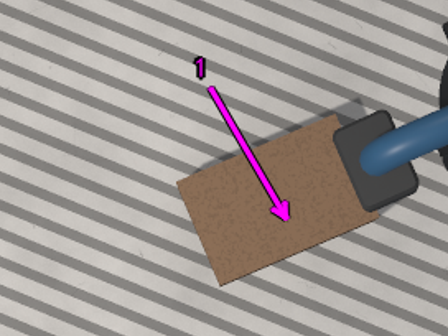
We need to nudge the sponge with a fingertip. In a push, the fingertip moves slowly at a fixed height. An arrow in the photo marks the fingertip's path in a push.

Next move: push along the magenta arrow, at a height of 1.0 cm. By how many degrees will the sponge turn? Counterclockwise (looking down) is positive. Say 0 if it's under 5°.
0

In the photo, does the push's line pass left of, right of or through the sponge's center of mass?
Through it

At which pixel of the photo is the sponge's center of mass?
(276, 202)

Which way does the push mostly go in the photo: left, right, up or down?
down
